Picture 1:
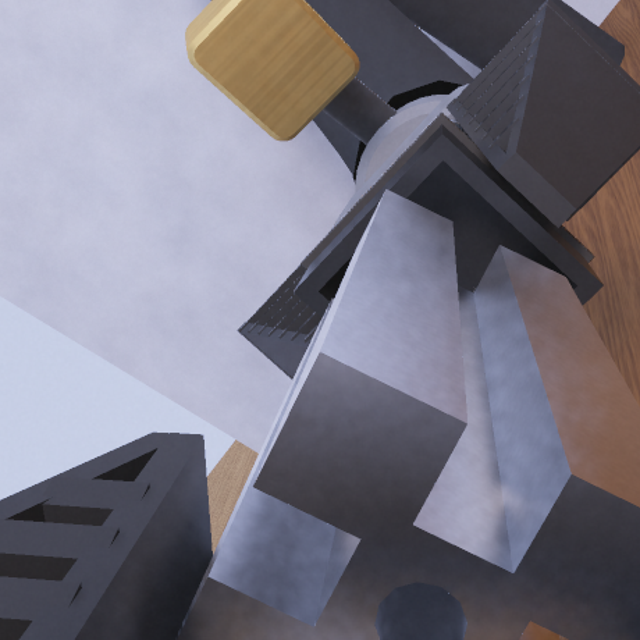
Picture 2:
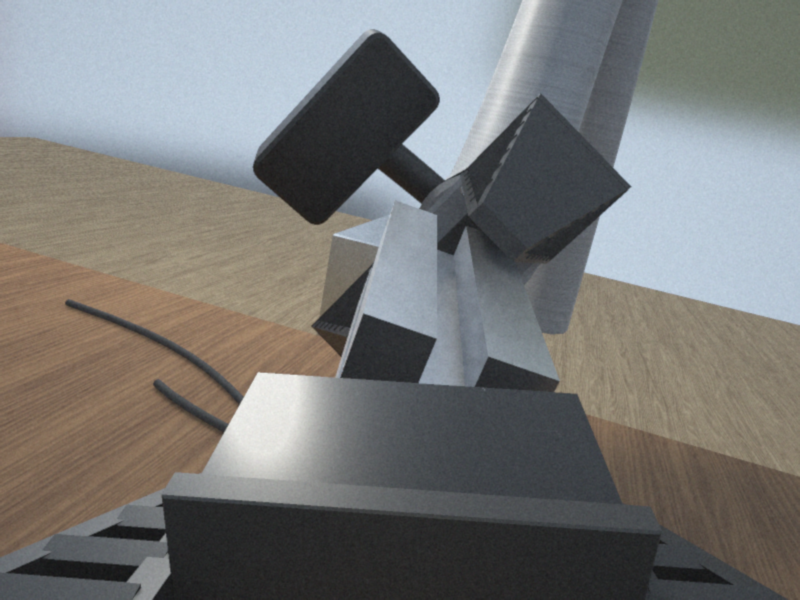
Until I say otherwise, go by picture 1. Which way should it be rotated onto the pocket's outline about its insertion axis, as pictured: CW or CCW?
CW
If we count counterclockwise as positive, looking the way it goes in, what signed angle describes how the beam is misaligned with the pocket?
17°
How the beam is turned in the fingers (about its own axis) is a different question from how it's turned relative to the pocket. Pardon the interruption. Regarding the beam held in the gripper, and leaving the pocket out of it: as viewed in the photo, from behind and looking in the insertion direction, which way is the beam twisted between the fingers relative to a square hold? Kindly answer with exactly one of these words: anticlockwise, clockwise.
clockwise
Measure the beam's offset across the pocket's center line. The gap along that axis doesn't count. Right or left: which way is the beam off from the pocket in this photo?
It's off to the left.
